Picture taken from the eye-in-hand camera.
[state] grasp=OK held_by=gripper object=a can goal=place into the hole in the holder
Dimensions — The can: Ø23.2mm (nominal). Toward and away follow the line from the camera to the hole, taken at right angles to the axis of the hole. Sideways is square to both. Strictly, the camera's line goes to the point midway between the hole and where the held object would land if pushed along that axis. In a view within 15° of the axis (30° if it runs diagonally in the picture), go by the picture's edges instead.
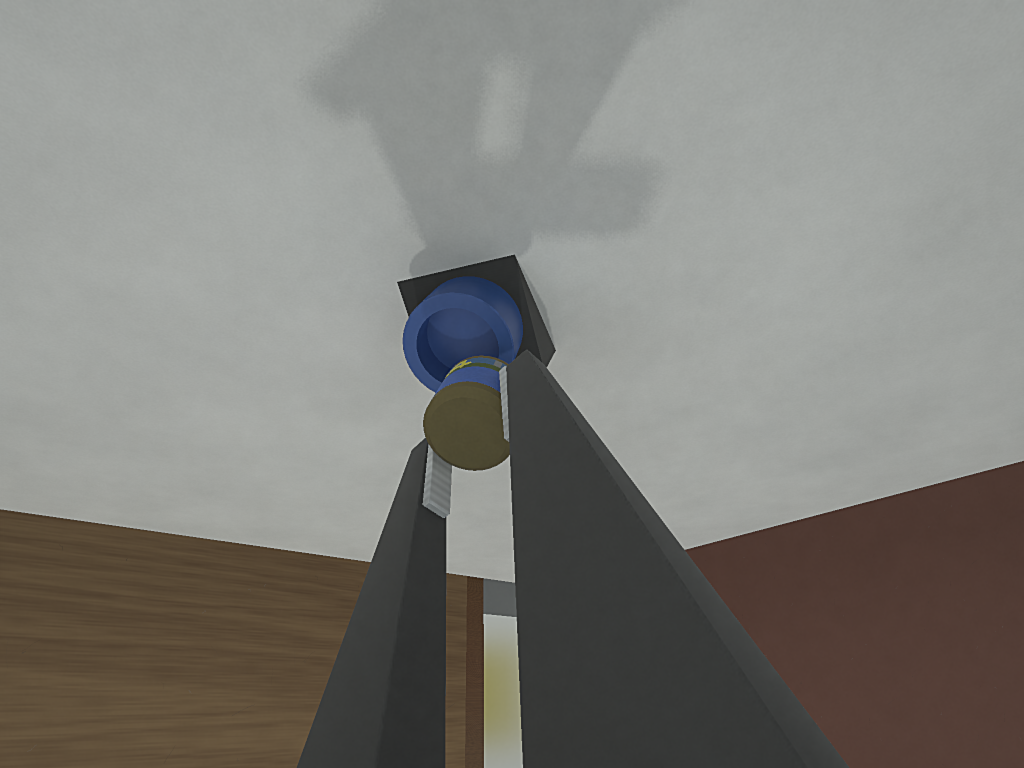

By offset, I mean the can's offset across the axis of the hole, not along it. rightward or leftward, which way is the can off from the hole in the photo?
rightward
